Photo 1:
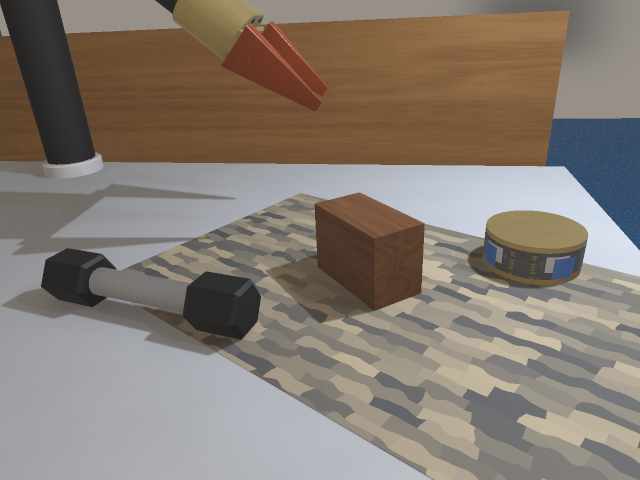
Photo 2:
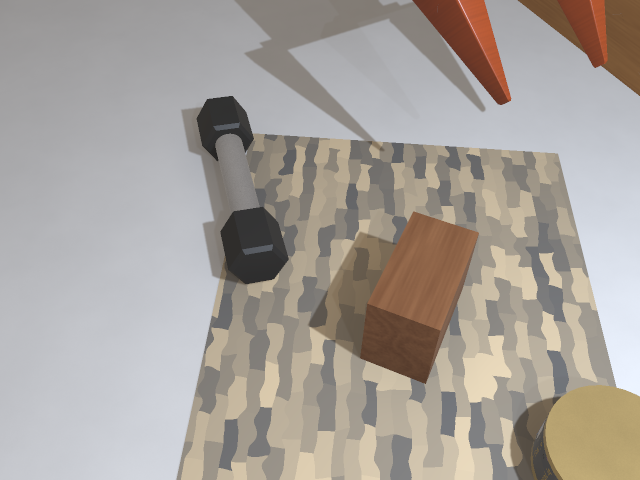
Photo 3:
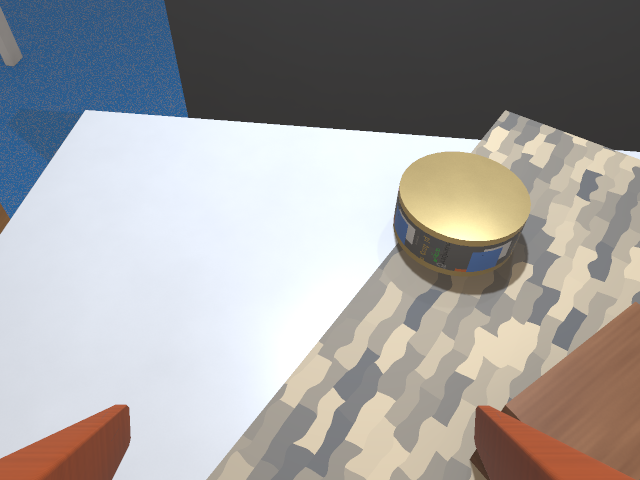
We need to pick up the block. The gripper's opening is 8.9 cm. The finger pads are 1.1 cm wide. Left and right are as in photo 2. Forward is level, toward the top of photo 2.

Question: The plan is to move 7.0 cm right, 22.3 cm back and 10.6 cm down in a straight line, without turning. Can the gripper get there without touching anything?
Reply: No.
